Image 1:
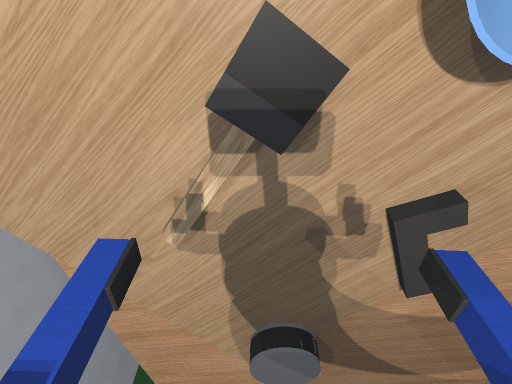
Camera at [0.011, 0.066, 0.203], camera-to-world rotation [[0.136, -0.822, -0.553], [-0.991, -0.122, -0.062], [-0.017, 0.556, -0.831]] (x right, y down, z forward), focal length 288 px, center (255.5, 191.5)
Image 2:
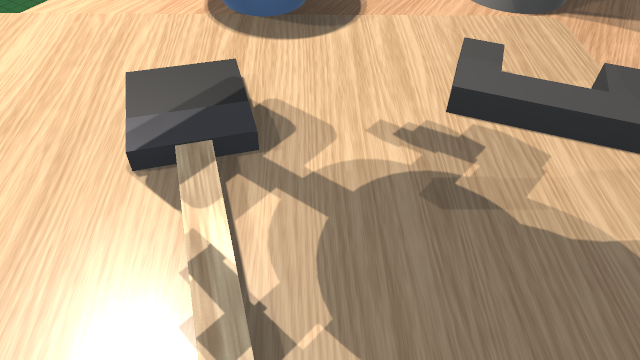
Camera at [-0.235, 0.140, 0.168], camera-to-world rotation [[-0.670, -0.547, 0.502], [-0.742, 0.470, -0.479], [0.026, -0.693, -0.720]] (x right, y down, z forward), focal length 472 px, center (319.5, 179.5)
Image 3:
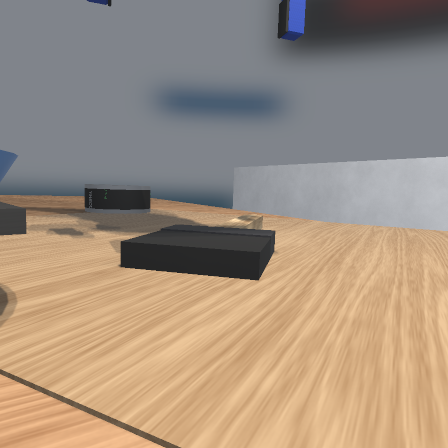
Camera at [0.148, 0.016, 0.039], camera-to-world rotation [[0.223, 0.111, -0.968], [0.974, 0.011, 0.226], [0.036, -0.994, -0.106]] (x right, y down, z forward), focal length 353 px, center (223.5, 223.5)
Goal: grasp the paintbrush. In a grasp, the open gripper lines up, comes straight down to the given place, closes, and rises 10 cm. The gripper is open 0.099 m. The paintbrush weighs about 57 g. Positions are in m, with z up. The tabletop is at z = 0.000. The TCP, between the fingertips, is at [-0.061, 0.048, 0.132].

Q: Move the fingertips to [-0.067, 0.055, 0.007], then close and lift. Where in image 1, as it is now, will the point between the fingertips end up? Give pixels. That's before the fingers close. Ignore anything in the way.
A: [261, 132]

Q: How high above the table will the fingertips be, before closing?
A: 0.007 m

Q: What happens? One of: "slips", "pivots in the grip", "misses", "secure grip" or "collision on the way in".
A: secure grip

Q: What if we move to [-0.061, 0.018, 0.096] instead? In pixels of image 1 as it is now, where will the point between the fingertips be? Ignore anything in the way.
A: [341, 203]

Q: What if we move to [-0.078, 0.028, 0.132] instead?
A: [326, 290]

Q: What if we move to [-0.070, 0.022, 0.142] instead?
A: [354, 304]

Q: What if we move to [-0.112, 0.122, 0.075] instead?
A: [138, 231]

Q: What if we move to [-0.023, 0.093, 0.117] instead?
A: [160, 117]

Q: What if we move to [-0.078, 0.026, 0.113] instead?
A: [322, 256]

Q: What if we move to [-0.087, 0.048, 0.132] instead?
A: [269, 299]

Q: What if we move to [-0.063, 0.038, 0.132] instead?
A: [308, 260]
